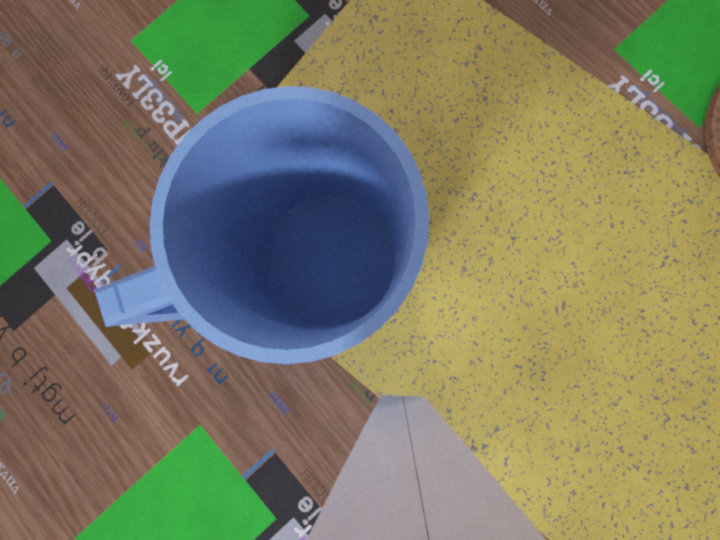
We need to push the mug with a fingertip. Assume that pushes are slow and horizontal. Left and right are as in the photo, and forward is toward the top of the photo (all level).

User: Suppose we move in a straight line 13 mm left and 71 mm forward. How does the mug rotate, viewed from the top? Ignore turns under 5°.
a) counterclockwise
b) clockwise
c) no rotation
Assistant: a

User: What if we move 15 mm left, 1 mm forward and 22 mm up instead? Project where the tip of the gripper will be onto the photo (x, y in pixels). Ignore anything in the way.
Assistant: (350, 427)

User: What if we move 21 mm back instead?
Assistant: (402, 474)
